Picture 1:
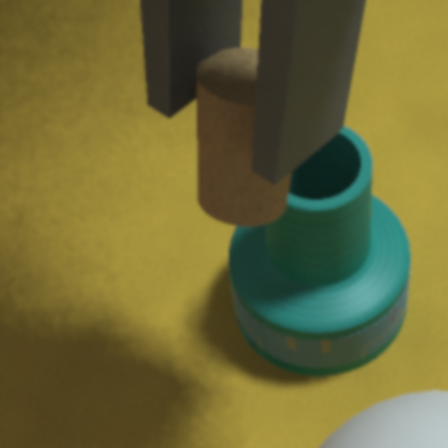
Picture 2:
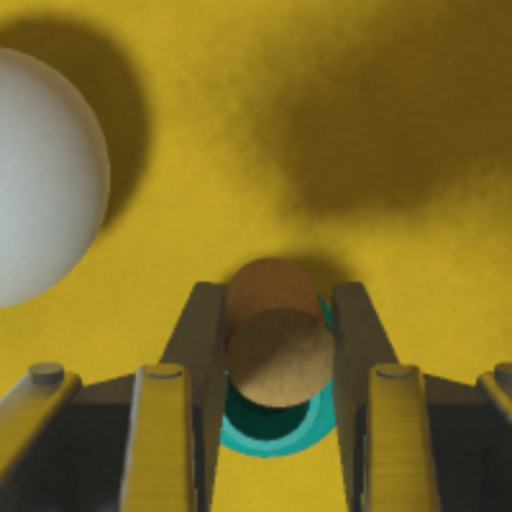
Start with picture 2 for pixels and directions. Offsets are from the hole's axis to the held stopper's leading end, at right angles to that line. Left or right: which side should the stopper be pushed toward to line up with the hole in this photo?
left
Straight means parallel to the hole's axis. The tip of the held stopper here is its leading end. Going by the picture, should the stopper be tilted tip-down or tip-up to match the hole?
tip-down
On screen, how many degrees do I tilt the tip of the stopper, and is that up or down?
17.9°, down
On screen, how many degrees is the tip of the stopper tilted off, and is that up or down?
17.9°, up
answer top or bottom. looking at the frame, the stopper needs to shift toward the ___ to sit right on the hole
bottom
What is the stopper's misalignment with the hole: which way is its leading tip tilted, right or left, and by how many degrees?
Left, 4.8 degrees
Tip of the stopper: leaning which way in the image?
Left
